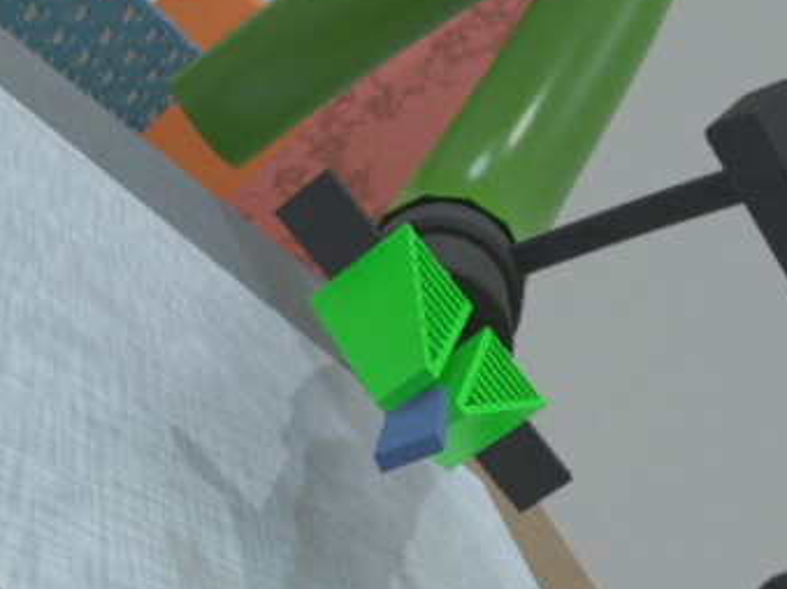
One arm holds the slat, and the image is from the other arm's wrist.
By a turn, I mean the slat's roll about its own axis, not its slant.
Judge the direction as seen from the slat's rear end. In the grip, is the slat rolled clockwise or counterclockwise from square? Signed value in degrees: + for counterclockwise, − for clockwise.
15
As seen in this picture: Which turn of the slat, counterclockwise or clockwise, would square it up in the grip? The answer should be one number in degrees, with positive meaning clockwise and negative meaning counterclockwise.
-15
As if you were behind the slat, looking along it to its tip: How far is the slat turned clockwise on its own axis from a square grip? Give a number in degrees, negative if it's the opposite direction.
-15
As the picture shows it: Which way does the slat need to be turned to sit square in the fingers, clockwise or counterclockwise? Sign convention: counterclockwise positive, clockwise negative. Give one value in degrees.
15
